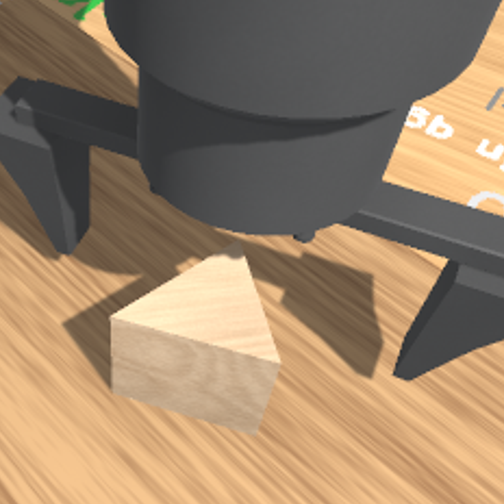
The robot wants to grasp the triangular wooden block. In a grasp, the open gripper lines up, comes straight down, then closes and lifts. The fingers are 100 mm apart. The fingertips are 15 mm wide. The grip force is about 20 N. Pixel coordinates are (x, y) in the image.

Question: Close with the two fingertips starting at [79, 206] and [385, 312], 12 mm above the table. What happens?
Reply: The fingers miss it, and close on air.
